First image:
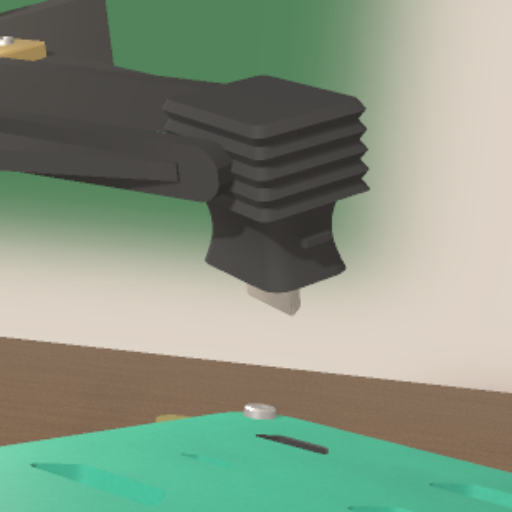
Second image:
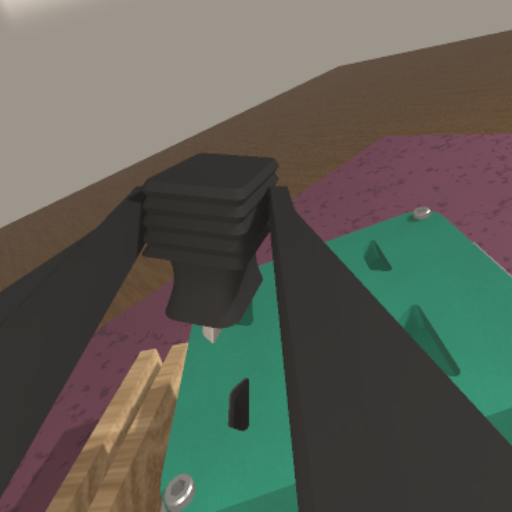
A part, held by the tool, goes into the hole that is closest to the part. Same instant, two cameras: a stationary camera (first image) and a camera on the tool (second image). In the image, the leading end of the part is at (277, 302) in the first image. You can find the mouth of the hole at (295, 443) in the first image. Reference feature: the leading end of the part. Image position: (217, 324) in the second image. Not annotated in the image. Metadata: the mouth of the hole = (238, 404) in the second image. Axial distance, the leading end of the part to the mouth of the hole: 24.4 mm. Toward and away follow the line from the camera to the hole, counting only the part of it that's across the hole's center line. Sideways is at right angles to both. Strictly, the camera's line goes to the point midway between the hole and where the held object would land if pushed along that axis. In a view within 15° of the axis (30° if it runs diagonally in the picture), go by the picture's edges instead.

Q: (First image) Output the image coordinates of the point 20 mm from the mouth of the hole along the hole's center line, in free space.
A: (308, 330)
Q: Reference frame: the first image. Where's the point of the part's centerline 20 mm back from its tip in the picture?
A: (268, 192)
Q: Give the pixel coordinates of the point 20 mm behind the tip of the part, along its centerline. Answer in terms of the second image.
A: (217, 238)
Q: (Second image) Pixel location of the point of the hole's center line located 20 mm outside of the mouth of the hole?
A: (209, 334)
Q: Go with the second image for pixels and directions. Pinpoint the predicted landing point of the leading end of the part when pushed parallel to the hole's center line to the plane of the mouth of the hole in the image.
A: (254, 414)
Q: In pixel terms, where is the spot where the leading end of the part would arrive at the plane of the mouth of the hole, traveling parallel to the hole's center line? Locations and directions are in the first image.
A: (262, 440)
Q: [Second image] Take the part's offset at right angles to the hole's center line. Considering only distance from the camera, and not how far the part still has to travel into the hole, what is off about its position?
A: It is too close to the camera
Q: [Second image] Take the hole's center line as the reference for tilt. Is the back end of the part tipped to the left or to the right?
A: right
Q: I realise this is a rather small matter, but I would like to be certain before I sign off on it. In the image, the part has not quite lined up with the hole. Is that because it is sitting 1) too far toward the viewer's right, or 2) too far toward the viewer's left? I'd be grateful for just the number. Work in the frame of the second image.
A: 1
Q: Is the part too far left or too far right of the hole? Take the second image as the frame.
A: right
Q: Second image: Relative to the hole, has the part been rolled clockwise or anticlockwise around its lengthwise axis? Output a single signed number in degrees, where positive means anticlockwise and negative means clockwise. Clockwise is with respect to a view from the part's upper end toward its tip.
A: -17
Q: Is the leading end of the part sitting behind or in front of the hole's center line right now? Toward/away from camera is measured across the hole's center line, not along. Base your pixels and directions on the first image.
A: In front
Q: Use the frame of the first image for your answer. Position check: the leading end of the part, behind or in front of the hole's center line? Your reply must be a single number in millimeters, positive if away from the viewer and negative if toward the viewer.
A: -0.9
